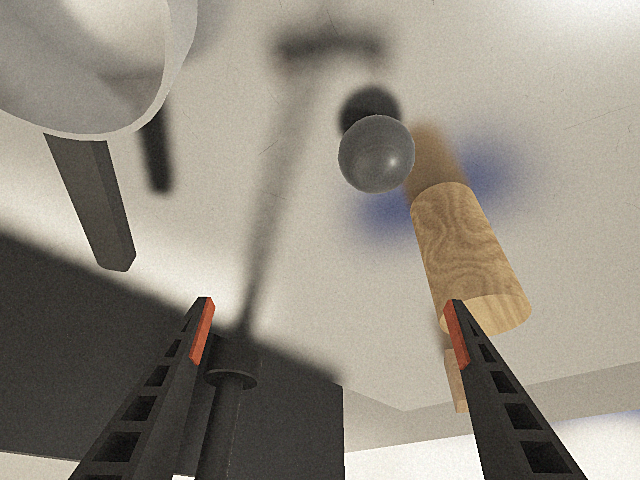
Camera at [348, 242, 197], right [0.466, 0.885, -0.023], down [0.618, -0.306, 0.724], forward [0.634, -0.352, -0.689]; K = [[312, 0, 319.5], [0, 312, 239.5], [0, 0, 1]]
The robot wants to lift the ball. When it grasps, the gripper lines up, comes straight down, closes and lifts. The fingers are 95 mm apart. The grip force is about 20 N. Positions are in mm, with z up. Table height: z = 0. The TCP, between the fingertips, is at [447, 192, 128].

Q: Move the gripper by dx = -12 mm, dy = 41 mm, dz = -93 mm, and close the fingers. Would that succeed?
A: No.

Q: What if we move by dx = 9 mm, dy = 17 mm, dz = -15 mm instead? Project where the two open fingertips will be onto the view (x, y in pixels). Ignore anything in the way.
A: [265, 273] and [480, 275]

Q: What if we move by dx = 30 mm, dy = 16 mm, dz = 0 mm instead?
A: [284, 325] and [495, 328]
